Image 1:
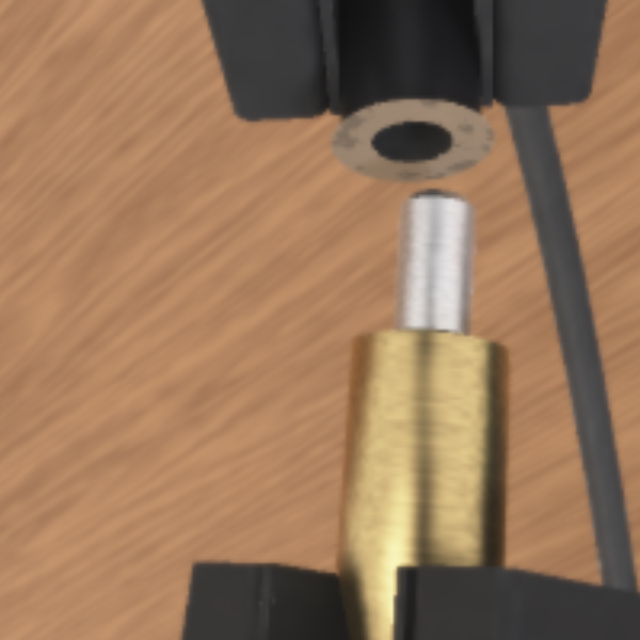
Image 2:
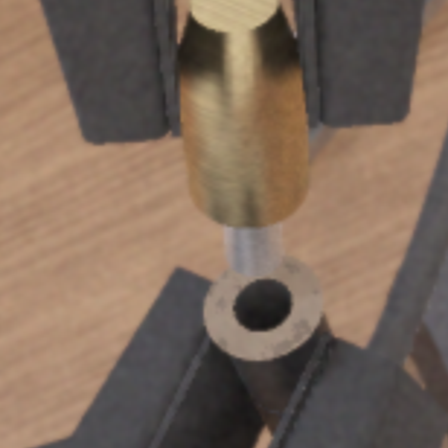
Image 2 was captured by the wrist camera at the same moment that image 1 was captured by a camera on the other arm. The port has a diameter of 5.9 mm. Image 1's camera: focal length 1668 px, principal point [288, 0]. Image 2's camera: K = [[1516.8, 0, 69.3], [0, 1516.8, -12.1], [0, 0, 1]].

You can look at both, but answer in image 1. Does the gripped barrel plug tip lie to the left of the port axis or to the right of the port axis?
right
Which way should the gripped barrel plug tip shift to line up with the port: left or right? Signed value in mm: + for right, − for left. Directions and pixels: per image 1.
-1.7
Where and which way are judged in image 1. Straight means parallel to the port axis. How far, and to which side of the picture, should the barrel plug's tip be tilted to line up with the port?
6° to the left
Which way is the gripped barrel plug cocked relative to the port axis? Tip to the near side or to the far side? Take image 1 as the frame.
near side
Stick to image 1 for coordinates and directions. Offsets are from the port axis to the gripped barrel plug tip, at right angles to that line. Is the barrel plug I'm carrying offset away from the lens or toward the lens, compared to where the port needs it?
It's offset away from the lens.
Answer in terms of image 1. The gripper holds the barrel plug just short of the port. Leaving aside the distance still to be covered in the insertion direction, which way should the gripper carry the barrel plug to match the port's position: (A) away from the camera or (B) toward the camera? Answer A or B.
B
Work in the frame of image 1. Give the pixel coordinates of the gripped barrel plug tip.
[438, 197]
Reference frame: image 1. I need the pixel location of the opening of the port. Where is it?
[412, 141]
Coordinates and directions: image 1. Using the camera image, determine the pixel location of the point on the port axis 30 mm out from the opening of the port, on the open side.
[433, 560]
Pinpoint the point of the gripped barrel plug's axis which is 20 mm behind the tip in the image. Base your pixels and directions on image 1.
[424, 480]
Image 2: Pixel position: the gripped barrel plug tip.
[254, 259]
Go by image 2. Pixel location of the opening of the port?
[263, 305]
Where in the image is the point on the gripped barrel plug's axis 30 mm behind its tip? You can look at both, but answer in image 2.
[236, 29]
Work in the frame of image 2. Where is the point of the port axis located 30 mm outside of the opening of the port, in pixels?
[175, 118]
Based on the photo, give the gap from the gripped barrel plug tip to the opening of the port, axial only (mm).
3.2 mm
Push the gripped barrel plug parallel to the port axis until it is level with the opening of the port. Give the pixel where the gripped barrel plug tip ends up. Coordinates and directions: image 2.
[262, 277]
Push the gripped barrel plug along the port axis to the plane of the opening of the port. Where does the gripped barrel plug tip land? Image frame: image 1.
[436, 159]
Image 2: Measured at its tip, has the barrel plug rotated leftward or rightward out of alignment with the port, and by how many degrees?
Leftward, 13°
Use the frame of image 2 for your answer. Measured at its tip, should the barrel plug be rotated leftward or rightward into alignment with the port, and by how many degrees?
Rightward, 13°
